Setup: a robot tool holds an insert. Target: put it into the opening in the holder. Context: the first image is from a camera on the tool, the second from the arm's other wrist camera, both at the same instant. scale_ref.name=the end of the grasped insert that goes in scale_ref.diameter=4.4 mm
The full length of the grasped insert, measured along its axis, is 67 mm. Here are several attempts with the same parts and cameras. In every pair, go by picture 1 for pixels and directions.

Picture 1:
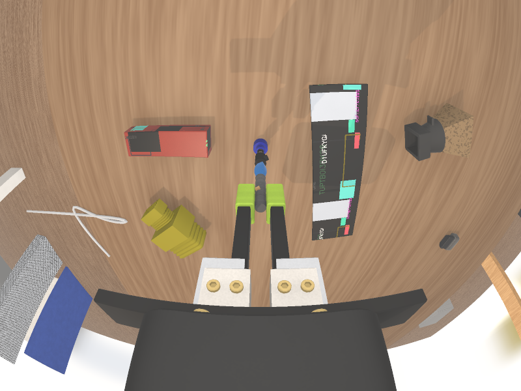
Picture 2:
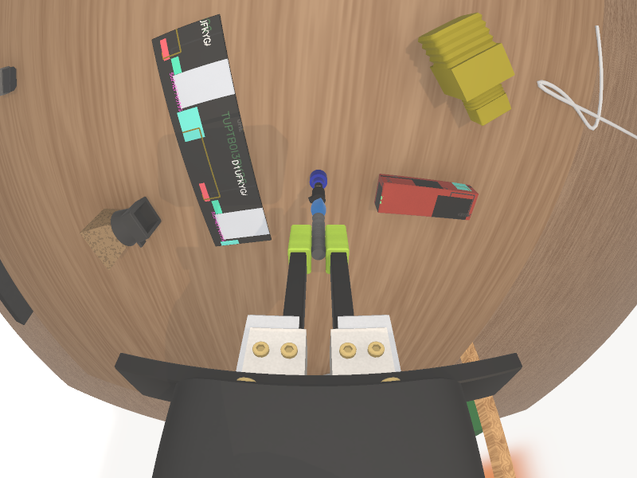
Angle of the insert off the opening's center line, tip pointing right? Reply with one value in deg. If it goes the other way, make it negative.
0
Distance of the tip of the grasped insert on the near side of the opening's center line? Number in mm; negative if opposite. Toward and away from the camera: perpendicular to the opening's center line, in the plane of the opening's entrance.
0.0
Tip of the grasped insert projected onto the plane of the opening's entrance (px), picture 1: (260, 151)
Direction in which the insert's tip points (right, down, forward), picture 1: [0.00, -0.58, 0.81]
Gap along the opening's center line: 3.5 mm

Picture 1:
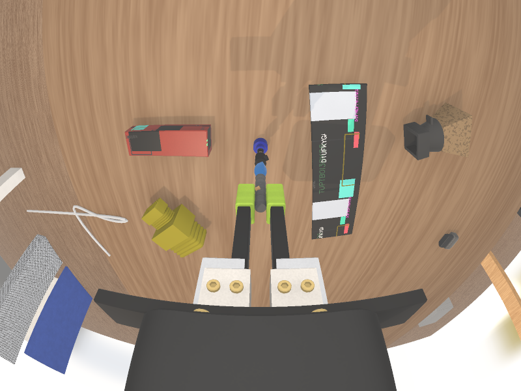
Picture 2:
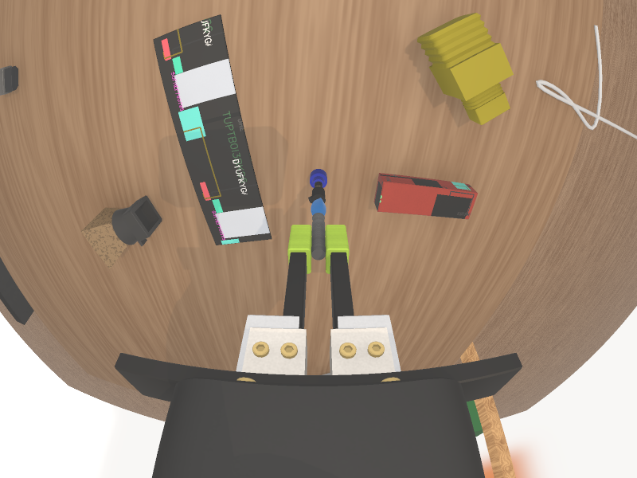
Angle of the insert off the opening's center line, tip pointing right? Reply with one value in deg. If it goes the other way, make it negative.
0
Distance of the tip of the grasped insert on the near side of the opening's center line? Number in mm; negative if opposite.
0.0
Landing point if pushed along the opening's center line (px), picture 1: (260, 151)
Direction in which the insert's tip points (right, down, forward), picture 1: [0.00, -0.58, 0.81]
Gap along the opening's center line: 5.0 mm
